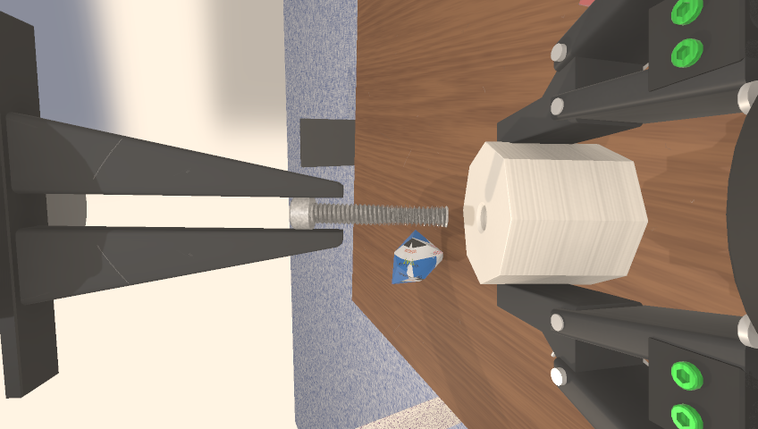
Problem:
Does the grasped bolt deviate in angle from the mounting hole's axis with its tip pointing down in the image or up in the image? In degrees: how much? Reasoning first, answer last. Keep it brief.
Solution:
Tip at x=447, y=216
50 mm back along its center line: x=312, y=213
If it were straight, that would be at x=308, y=215
The difference has a component of 2.1 px up in the image
At about 2.74 px/mm, that's 2.1 / 2.74 = 0.8 mm
Its rear end leans asin(0.8 / 50) = 1° that way, so its tip points down in the image
Answer: 1 degree down
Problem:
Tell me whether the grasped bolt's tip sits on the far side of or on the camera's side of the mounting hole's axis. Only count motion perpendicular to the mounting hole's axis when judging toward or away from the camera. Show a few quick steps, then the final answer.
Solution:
Tip at x=447, y=216, mounting hole at x=481, y=217
Gap along the axis ≈ 11.9 mm
Pushed straight in, it lands at x=479, y=217
Its miss has a component of 1.8 px away from the camera
Scale that way ≈ 0.89 px/mm
Offset = 1.8 / 0.89 = 2.0 mm
Answer: Far side
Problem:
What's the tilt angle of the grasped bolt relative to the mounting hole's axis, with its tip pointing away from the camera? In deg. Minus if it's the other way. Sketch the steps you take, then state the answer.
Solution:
If it were straight, the grasped bolt would be seen about 77° from end-on
It's seen about 85° from end-on
Its rear end leans 85 - 77 = 8° away from the camera, so its tip points towards the camera
Answer: -8
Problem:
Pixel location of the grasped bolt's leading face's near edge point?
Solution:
x=448, y=216
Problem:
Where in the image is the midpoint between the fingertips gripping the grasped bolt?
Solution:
x=342, y=214
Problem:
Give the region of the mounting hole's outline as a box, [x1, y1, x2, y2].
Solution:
[477, 205, 485, 230]
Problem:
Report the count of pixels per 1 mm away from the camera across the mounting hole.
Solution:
0.9
